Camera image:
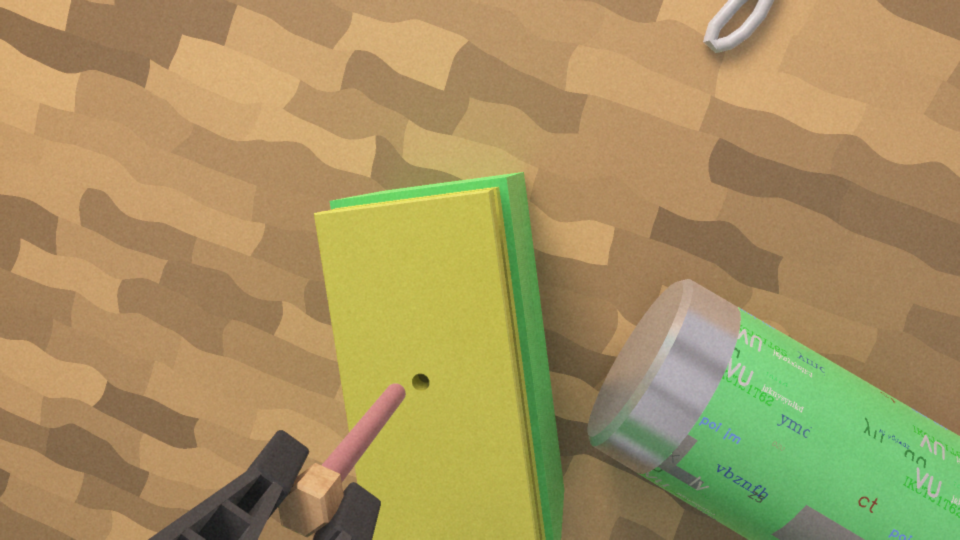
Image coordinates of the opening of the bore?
(420, 382)
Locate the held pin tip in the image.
(395, 393)
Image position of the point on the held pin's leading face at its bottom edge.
(396, 402)
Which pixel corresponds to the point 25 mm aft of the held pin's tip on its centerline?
(362, 435)
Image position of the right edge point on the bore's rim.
(429, 382)
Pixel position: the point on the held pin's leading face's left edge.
(386, 392)
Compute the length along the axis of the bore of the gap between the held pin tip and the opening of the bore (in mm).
28
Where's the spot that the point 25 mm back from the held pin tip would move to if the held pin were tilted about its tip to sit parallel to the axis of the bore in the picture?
(362, 435)
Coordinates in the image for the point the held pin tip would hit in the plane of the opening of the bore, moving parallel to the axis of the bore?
(423, 358)
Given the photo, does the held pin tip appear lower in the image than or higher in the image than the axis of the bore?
higher
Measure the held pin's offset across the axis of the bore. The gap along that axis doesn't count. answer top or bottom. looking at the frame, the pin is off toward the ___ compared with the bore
top
